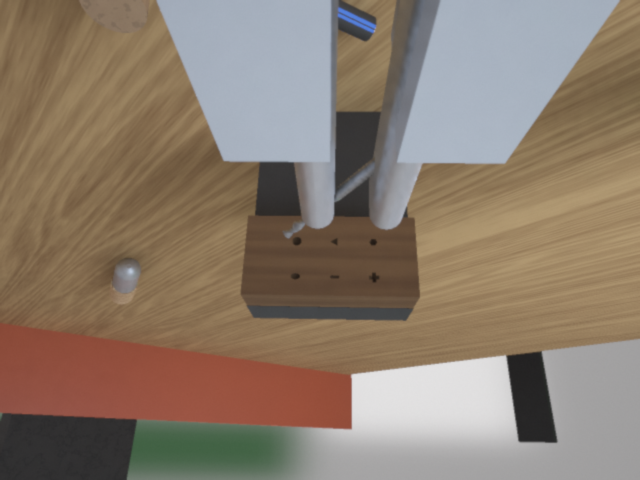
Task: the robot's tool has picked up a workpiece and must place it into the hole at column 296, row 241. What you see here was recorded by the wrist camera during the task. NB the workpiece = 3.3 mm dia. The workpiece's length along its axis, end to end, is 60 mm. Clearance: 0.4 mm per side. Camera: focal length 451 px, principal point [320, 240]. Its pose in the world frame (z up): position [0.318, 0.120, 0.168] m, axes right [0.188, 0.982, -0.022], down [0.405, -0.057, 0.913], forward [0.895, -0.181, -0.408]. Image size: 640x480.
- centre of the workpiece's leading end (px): [286, 234]
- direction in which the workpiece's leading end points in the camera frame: [-0.51, 0.34, 0.79]
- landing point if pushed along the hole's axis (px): [294, 276]
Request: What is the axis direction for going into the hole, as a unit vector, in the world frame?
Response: [0.99, -0.17, 0.00]
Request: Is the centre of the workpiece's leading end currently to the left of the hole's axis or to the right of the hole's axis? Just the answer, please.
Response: left
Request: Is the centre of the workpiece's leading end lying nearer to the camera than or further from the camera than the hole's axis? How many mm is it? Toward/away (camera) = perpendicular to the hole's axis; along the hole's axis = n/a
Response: nearer, 16.2 mm
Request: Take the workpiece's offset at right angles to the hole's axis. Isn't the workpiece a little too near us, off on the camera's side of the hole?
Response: Yes
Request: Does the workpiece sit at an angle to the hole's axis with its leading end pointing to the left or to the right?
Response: left
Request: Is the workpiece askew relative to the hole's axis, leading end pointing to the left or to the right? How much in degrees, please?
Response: left, 31°
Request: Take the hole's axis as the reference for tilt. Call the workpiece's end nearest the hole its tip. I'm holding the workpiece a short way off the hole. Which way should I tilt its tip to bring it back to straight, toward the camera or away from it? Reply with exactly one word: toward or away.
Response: toward
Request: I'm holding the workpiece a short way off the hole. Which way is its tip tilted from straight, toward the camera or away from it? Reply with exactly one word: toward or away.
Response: away
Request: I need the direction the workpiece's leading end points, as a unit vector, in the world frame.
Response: [0.75, -0.66, -0.01]
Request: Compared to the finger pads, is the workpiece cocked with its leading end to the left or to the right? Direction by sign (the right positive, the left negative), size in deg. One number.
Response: -31
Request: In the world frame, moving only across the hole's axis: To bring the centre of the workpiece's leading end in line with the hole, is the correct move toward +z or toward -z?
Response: -z
